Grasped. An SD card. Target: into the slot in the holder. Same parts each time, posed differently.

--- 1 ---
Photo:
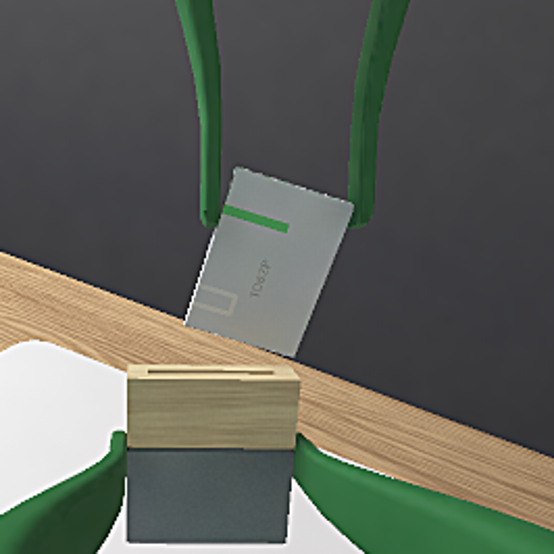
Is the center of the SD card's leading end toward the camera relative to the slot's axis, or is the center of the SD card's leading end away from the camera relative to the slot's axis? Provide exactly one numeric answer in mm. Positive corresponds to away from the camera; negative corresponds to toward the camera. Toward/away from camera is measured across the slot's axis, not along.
13
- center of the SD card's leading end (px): (238, 340)
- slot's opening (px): (211, 372)
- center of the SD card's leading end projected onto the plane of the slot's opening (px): (237, 358)

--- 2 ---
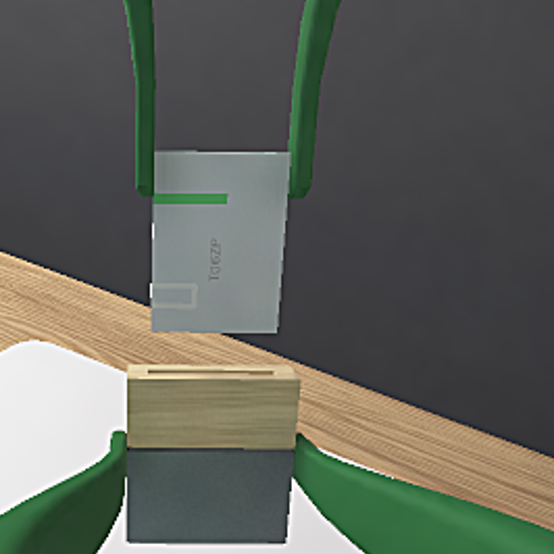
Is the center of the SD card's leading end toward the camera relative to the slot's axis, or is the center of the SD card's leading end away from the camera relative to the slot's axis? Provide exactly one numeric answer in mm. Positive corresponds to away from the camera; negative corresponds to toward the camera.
0
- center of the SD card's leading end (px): (213, 332)
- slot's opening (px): (211, 372)
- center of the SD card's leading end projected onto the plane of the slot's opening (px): (211, 372)

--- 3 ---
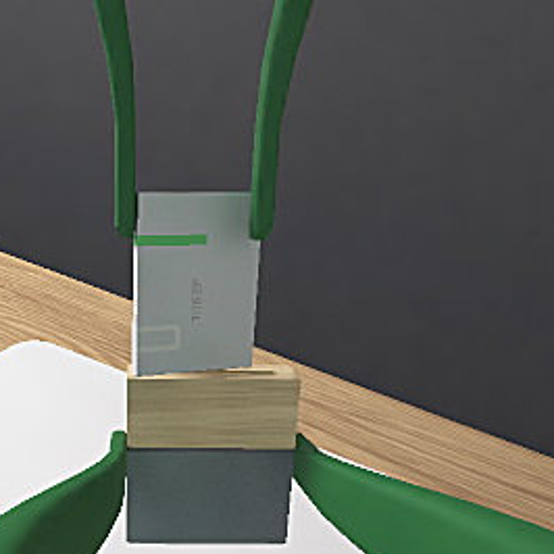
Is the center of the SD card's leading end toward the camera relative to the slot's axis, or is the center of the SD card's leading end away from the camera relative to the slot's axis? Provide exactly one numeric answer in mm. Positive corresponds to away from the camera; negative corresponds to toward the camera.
-4
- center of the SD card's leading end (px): (193, 370)
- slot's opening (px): (211, 372)
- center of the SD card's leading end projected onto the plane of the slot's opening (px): (193, 376)

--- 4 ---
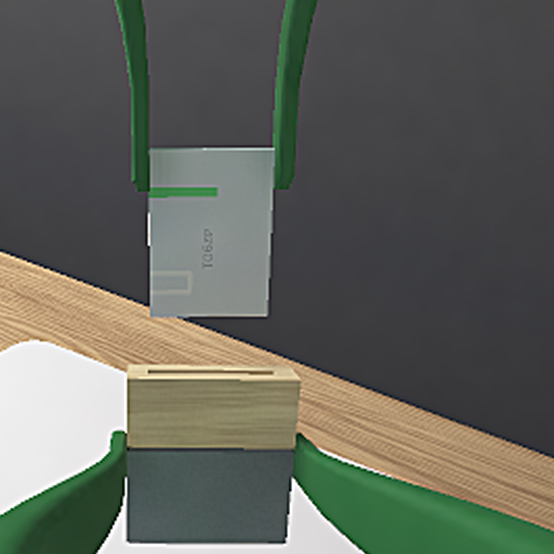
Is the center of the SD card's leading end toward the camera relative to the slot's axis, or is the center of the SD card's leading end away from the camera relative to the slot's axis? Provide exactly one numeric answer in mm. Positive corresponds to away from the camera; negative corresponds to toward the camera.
12
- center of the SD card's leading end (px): (208, 316)
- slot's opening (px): (211, 372)
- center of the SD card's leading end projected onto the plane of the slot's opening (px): (206, 357)

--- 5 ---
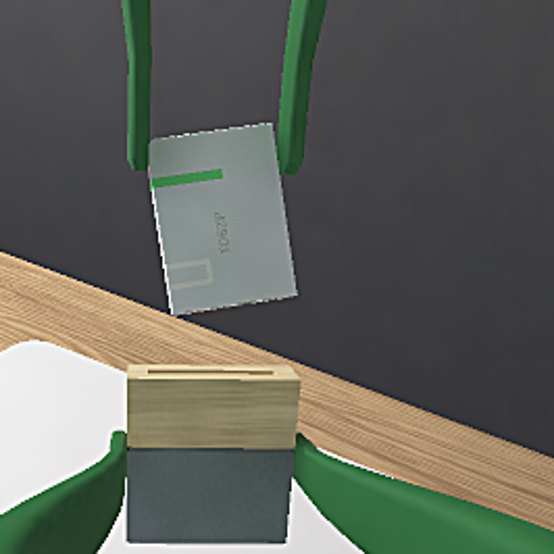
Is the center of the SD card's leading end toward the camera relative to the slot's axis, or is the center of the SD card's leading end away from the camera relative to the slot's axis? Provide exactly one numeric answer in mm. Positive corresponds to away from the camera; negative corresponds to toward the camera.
1
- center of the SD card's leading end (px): (234, 305)
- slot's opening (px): (211, 372)
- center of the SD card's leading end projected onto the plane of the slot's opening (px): (230, 371)

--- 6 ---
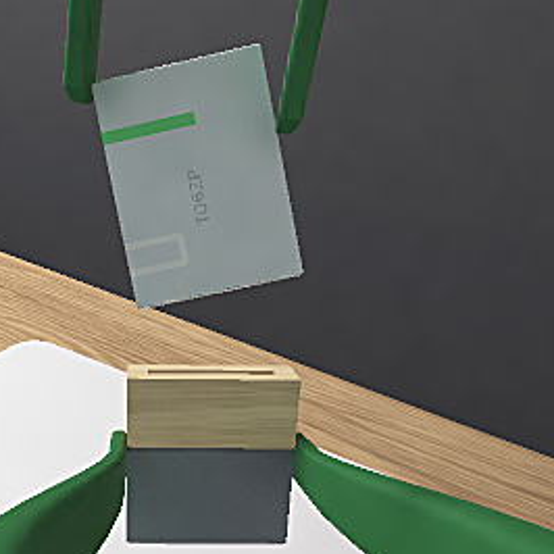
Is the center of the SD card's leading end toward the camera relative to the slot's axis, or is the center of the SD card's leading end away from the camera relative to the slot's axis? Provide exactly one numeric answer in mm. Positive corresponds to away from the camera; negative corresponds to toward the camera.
-33
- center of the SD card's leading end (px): (219, 292)
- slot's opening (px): (211, 372)
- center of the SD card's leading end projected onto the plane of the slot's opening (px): (212, 426)

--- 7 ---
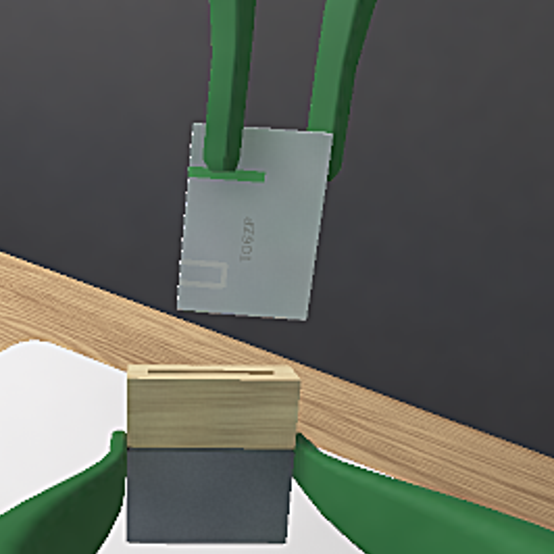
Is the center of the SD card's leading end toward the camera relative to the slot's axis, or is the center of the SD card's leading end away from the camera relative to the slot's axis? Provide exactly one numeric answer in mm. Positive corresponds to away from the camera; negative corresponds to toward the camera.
-2
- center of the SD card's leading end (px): (240, 314)
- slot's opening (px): (211, 372)
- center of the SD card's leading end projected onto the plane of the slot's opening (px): (237, 375)

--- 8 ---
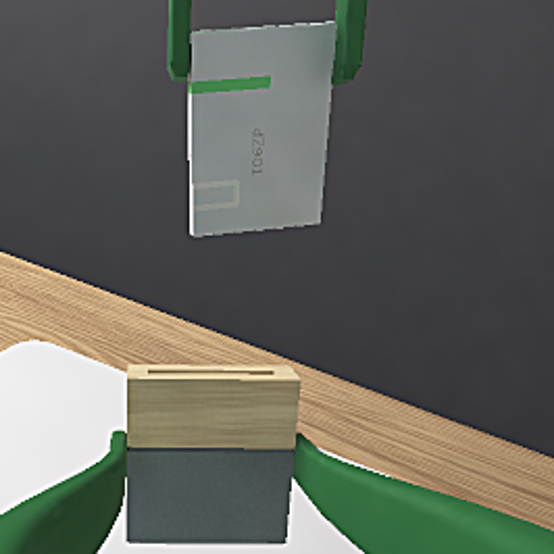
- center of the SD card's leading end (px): (255, 228)
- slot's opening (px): (211, 372)
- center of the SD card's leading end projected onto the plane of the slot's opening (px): (246, 372)
